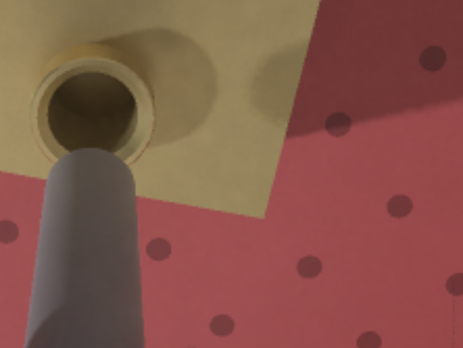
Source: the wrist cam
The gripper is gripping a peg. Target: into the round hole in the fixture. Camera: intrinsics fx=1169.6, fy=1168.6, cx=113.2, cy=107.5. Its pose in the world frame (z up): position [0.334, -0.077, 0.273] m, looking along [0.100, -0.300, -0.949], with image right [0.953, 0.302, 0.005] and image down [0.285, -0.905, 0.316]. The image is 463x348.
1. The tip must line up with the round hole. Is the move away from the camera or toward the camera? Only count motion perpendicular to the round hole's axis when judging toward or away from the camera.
toward

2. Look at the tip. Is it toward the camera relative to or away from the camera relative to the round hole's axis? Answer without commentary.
away

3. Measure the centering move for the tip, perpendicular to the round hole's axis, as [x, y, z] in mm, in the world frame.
[-2.0, 6.7, 0.0]

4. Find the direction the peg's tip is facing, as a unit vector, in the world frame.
[0.00, 0.00, -1.00]
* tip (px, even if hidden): [90, 186]
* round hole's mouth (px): [92, 118]
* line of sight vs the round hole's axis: 19°
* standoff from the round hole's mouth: 19.4 mm
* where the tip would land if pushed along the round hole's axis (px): [92, 150]
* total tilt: 0°
